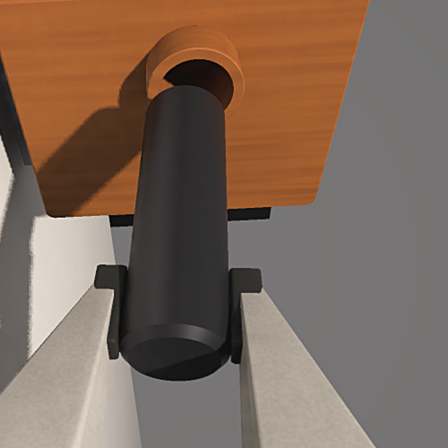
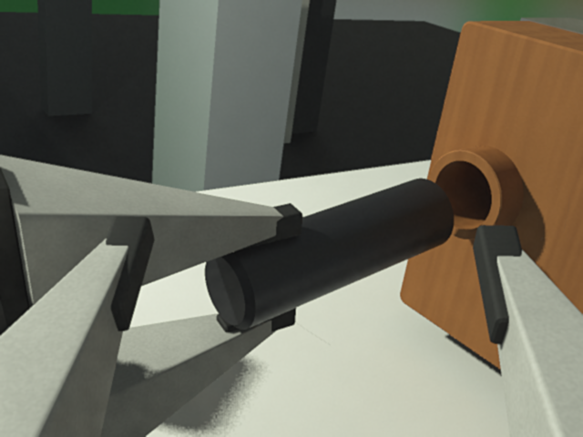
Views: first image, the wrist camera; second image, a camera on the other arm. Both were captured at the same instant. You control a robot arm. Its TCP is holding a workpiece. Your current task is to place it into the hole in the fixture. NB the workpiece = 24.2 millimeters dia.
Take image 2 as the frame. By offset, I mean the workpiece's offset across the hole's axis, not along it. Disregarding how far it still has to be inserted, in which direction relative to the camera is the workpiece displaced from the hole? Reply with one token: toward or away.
away
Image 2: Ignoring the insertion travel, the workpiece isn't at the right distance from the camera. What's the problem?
It's too far from the camera.
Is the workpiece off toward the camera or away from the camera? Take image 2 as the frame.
away from the camera
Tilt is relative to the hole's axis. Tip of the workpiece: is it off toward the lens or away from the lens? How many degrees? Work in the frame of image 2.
Toward the lens, 3°
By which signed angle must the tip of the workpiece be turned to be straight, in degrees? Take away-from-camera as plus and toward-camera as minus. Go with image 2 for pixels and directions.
+3°
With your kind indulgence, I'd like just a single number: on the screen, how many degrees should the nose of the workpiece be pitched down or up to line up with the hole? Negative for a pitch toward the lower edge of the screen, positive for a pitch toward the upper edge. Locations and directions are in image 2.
-4°
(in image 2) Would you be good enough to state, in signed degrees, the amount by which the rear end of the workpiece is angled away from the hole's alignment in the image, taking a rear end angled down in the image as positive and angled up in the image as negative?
+4°
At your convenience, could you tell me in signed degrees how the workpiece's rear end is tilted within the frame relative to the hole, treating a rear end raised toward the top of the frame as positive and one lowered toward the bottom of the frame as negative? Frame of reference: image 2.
-4°
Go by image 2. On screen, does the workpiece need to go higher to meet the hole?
Yes
